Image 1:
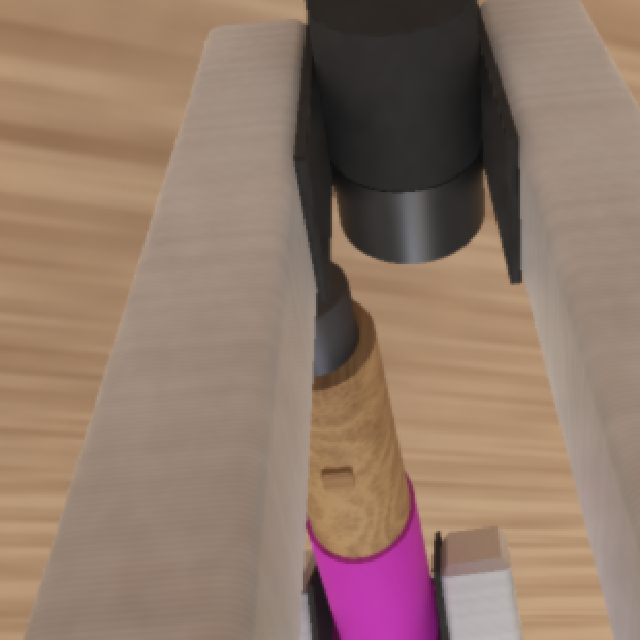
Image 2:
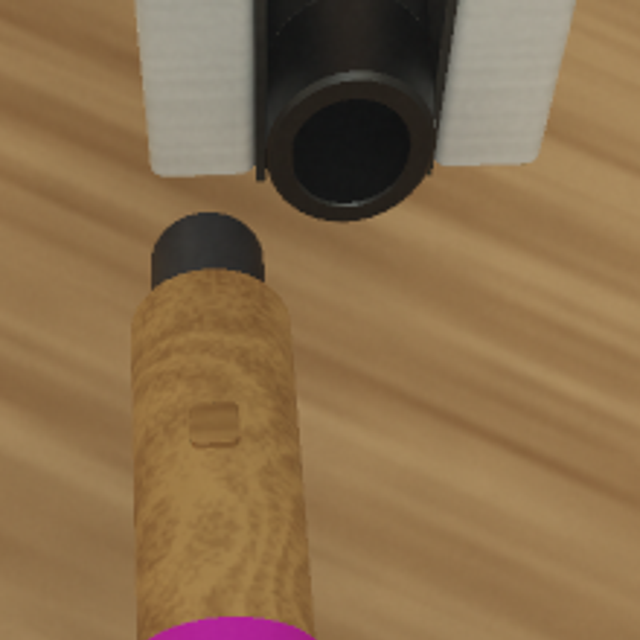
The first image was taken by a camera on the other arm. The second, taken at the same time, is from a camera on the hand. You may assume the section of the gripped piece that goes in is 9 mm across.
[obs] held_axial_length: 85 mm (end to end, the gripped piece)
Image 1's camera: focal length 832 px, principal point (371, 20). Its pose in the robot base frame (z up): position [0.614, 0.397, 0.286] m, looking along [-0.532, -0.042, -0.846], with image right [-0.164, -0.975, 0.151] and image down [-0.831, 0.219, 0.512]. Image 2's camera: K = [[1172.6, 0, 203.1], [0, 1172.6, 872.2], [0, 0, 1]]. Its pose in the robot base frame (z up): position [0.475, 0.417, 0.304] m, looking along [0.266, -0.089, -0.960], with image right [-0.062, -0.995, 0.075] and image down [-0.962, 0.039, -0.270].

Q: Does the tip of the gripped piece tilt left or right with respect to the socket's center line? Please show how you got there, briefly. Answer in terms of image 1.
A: Tip at (303, 288)
50 mm back along its center line: (374, 563)
If it were straight, that would be at (356, 553)
The difference has a component of 16.3 px right
At about 7.68 px/mm, that's 16.3 / 7.68 = 2.1 mm
Its rear end leans asin(2.1 / 50) = 2° that way, so its tip points left
So: Left
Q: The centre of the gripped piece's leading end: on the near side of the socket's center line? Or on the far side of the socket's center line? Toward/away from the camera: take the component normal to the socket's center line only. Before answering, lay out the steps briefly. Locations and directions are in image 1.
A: Image 1: tip at (303, 288), socket at (412, 212)
Image 2: tip at (206, 258), socket at (350, 155)
Let g be the gap along the axis, d the offset away from image 1's camera, and s the offset to the right in image 1
s ≈ -11.6 mm
In image 1 it looks 6.4 mm out along the axis: 0.73 g - 0.68 d - 0.07 s = 6.4
In image 2 it looks 5.7 mm out along the axis: 0.66 g + 0.74 d + 0.15 s = 5.7
Solving: g = 9.3 mm, d = 1.8 mm
So: Far side
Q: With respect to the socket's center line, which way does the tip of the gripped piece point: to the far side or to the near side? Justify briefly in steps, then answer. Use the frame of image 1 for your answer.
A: Tip at (303, 288)
50 mm back along its center line: (374, 563)
If it were straight, that would be at (356, 553)
The difference has a component of 12.5 px to the near side
At about 8.05 px/mm, that's 12.5 / 8.05 = 1.6 mm
Its rear end leans asin(1.6 / 50) = 2° that way, so its tip points to the far side
So: Far side
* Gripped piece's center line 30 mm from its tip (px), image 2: (223, 581)
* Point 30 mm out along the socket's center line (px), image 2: (363, 468)
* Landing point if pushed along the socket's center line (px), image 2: (207, 167)
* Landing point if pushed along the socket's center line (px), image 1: (290, 219)
